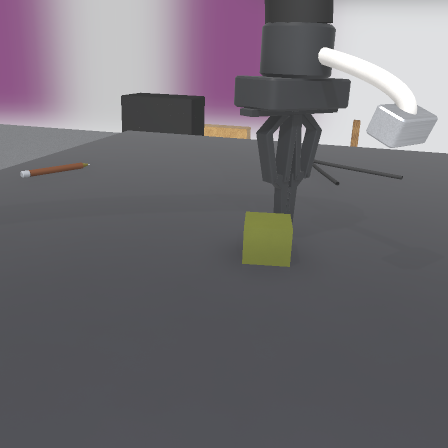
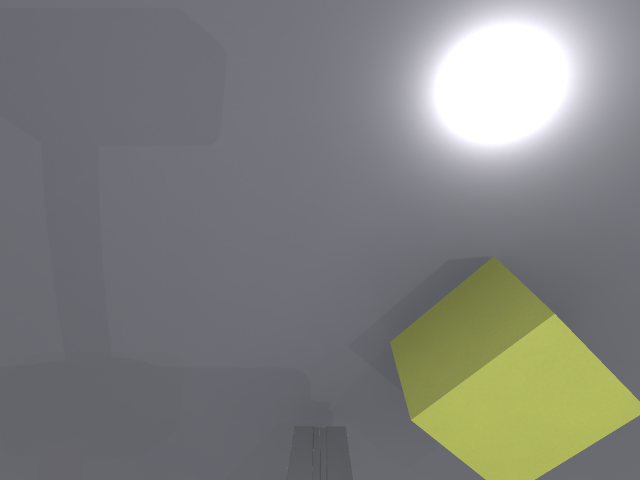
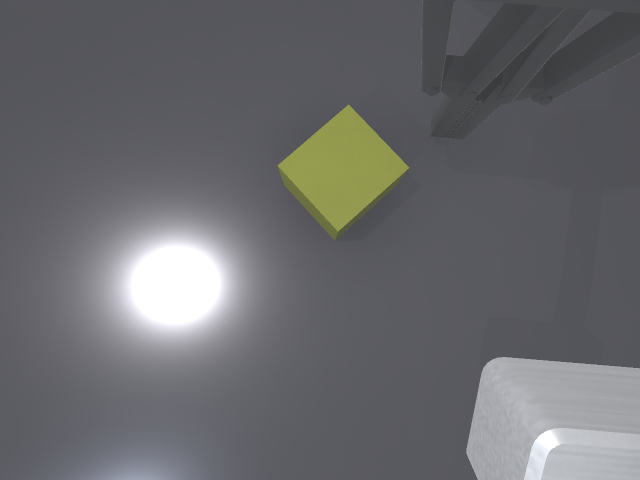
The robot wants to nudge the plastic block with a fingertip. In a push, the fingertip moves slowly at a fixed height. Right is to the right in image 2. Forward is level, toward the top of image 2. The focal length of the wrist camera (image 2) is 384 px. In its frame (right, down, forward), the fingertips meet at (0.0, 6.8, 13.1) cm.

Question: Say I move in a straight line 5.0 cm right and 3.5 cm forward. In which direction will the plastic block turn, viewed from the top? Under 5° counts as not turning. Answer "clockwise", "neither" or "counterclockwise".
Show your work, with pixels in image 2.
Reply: The push goes from (320, 438) to (483, 353).
In image 2, it goes mostly right.
The center of mass is at (500, 371). Projected to the push's height, it's at (493, 360).
The push's line passes above the center of mass.
Pushing right, above the center of mass, turns it clockwise.
Answer: clockwise
